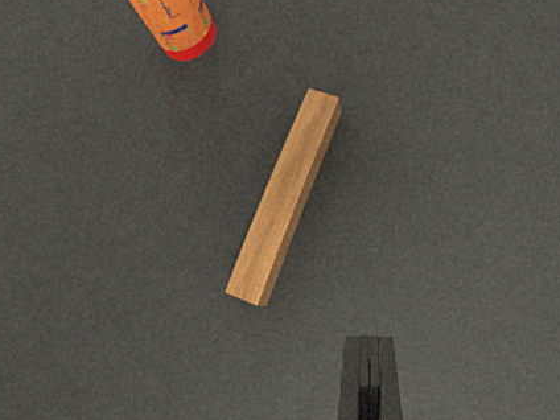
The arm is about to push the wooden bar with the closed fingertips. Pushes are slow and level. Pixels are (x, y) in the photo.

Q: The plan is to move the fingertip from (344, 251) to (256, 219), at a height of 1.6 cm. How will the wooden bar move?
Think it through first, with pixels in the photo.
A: In the photo, it goes mostly left.
The center of mass is at (286, 195).
The push's line passes below the center of mass.
Pushing left, below the center of mass, turns it clockwise.
Answer: It slides, and turns clockwise by about 25° (seen from above).
